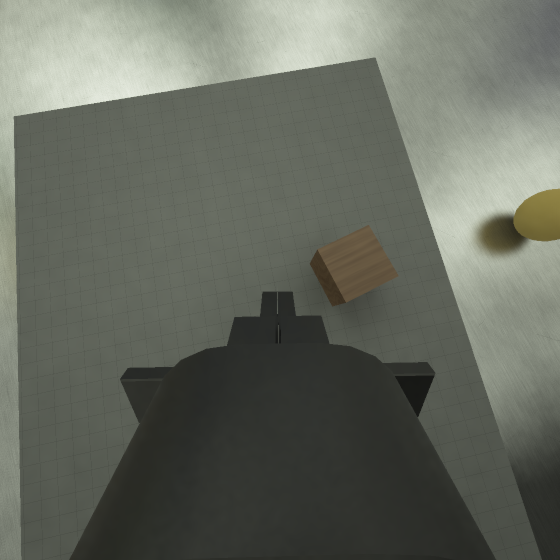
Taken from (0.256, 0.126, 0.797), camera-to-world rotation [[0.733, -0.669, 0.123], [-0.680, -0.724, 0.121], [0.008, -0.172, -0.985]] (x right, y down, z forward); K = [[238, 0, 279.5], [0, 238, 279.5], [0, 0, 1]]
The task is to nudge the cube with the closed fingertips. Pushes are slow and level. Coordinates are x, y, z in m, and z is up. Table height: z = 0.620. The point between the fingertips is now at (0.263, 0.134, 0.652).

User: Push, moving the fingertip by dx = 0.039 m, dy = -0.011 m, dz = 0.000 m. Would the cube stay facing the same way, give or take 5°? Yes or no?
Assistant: Yes

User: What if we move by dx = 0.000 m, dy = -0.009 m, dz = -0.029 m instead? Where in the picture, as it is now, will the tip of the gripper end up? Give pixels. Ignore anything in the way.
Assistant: (285, 314)

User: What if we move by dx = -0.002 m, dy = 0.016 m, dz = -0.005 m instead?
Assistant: (258, 287)

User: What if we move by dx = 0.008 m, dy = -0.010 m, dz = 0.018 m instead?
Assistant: (301, 304)

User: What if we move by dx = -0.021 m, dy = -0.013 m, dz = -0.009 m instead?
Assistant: (267, 342)

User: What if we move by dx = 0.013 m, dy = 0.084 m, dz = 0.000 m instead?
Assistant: (205, 196)

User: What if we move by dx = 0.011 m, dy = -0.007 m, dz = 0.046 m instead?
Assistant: (308, 289)

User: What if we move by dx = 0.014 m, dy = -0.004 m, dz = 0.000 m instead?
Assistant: (299, 292)
